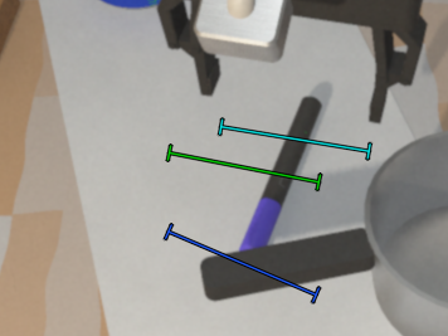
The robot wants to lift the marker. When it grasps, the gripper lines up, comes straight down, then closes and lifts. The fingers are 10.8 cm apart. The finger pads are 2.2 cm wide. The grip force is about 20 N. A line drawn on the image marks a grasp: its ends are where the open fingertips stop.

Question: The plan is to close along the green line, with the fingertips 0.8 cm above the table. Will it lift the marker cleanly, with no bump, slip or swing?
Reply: Yes.
